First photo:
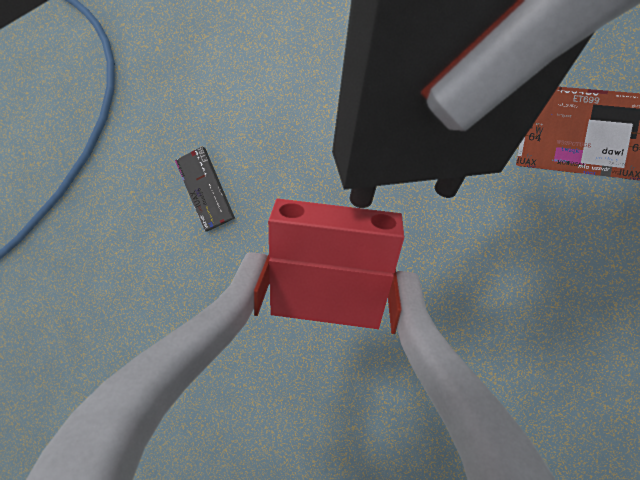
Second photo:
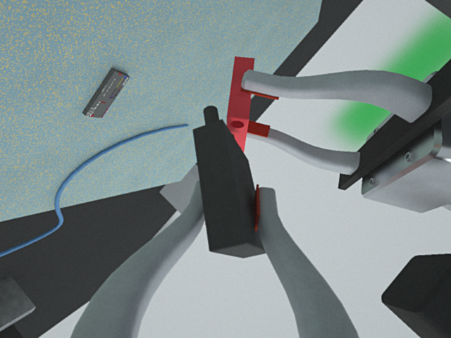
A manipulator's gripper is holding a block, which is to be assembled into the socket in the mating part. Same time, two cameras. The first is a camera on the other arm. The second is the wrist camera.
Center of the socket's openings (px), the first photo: (337, 216)
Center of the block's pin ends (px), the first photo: (403, 195)
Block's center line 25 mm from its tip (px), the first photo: (430, 126)
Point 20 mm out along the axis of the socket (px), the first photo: (345, 151)
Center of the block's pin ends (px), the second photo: (219, 123)
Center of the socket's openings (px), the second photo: (236, 137)
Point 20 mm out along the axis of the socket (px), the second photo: (232, 169)
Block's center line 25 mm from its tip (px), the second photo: (228, 168)
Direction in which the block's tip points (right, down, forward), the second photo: [-0.17, -0.89, 0.42]
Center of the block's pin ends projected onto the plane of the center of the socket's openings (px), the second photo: (220, 117)
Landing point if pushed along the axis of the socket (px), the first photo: (400, 206)
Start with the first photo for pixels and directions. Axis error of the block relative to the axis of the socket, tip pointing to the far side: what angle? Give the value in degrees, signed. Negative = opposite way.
+16
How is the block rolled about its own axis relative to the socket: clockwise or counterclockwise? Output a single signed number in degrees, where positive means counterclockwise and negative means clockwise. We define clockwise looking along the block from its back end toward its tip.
+19
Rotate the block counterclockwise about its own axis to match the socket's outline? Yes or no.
No
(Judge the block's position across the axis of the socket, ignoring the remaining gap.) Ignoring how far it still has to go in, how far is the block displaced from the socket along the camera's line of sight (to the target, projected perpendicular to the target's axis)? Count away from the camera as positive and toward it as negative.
+10.3 mm
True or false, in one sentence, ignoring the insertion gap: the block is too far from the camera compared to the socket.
True, it is too far from the camera.
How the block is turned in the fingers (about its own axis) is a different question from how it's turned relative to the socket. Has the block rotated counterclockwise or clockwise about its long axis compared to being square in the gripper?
Counterclockwise
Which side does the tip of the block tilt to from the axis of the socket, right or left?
Left
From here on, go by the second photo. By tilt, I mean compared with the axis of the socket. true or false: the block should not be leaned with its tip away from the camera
true
